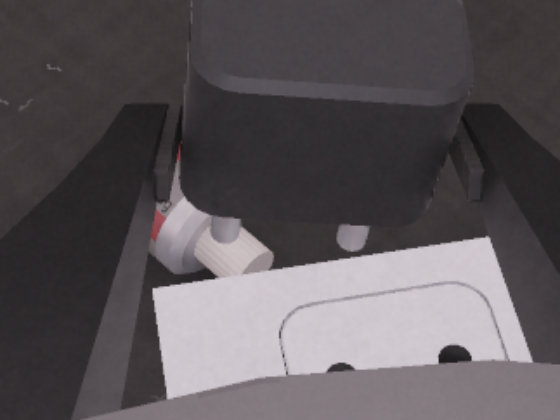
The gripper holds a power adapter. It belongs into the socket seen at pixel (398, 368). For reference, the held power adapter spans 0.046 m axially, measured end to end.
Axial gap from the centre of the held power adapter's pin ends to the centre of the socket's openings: 27.0 mm
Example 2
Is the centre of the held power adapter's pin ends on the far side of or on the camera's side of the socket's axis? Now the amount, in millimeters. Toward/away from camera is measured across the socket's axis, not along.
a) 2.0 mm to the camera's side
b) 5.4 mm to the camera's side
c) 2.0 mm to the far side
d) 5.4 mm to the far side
d
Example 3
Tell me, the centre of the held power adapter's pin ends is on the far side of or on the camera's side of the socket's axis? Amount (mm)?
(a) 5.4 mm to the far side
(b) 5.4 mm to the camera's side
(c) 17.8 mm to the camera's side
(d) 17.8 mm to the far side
a
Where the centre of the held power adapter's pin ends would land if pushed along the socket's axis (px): [285, 326]
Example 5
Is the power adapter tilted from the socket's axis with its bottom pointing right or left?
Left
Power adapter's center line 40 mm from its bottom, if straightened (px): [292, 60]
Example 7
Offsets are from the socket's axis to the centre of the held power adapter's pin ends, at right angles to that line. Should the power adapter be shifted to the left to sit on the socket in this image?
No
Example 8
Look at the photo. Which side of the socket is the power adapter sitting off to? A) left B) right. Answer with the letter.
A
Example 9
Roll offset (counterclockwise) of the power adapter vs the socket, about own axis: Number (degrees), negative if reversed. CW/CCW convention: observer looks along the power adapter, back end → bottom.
-10
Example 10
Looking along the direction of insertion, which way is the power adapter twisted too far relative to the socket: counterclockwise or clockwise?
clockwise
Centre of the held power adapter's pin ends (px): [287, 237]
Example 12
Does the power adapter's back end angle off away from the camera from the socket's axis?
Yes
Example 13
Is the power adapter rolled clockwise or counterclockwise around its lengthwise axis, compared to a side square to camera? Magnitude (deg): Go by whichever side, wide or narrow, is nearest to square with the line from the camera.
Counterclockwise, 11°
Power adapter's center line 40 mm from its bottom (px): [325, 58]
